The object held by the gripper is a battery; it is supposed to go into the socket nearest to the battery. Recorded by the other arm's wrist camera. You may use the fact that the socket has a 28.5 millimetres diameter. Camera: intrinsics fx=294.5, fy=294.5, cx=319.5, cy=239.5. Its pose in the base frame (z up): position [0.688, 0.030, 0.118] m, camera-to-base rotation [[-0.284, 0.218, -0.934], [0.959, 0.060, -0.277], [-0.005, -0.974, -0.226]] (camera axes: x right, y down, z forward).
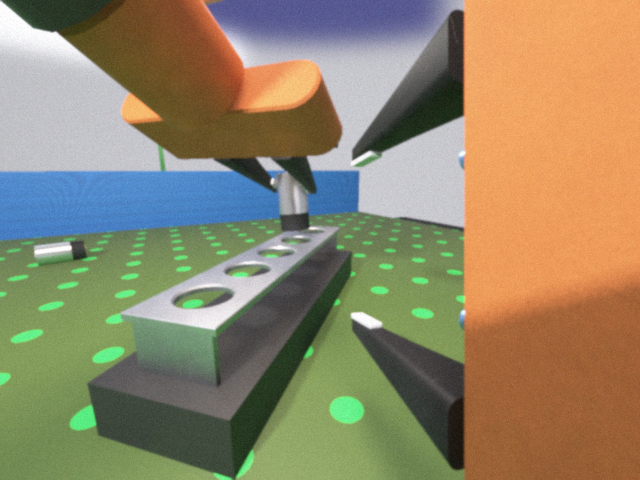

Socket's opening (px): [296, 239]
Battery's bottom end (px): [295, 229]
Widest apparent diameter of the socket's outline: 31 px
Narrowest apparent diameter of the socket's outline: 7 px
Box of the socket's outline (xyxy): [281, 236, 312, 243]
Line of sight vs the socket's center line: 77°
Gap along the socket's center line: 9 mm
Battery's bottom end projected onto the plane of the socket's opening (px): [295, 239]
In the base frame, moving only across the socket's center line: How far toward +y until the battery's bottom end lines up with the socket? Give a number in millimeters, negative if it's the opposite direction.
1
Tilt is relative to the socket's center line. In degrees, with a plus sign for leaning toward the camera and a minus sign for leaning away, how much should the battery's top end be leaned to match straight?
+4°
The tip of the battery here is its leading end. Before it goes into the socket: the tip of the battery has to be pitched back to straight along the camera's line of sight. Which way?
Away from the lens
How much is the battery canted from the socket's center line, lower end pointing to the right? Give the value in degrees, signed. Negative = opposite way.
4
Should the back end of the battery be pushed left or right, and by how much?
Right, 4°
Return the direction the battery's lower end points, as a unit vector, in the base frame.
[0.03, 0.09, -1.00]
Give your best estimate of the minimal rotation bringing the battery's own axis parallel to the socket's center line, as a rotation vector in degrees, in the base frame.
[-5, 2, 0]
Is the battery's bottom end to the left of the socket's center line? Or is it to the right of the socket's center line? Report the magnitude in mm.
1 mm left
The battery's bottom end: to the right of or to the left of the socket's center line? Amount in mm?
1 mm left
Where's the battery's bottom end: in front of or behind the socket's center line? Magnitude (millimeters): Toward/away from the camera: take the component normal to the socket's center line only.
Hard to tell from this view: somewhere between 14 mm in front and 3 mm behind. I'd look again from closer, or from another side.
